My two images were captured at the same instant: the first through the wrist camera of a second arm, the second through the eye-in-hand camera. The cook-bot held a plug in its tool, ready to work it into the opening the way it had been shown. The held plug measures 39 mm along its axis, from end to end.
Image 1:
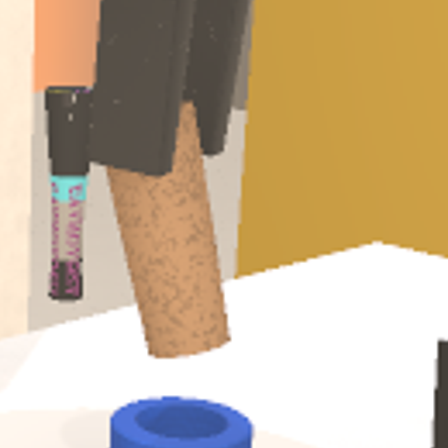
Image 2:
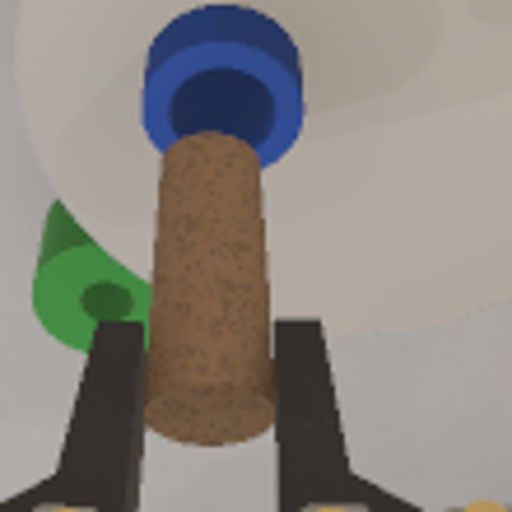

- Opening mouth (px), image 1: (181, 421)
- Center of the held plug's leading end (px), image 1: (189, 346)
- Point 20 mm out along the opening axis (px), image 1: (188, 306)
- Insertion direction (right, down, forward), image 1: [-0.03, 0.95, 0.31]
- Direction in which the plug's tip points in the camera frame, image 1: [0.20, 0.96, 0.19]
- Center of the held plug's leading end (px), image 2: (210, 165)
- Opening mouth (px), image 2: (222, 113)
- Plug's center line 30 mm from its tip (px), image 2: (210, 351)
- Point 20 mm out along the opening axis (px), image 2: (221, 196)
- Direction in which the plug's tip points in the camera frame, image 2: [-0.01, -0.71, 0.70]
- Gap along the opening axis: 12.8 mm
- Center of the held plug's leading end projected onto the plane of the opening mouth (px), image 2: (211, 114)
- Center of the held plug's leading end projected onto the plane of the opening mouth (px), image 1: (185, 418)
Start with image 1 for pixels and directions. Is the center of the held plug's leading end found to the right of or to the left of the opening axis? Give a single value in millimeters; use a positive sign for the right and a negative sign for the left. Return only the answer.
0.6
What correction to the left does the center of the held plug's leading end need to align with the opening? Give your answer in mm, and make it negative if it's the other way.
0.6
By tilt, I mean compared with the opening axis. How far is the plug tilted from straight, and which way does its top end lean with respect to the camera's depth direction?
5 degrees, top end away from the camera
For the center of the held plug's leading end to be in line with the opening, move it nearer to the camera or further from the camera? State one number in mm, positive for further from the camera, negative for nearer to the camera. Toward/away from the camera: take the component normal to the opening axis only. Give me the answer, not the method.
-1.5
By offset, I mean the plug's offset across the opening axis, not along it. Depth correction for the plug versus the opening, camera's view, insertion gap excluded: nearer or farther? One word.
nearer
